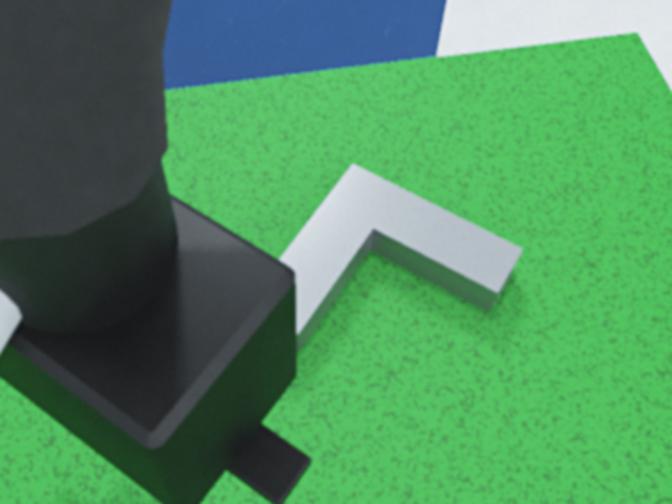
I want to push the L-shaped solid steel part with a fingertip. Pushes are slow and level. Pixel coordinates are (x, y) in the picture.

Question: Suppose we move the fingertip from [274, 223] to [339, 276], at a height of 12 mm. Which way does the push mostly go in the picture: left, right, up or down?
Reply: right

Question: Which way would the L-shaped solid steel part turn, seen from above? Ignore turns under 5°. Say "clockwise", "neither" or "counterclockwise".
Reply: counterclockwise
